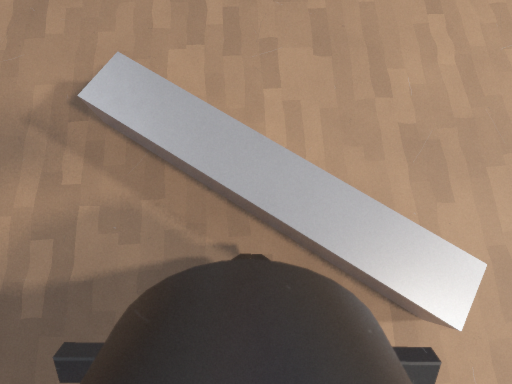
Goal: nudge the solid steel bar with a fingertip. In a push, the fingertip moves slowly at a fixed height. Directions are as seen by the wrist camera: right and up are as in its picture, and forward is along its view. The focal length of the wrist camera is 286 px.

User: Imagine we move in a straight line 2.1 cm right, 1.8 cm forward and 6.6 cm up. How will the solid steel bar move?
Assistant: It slides, and turns counterclockwise by about 25° (seen from above).
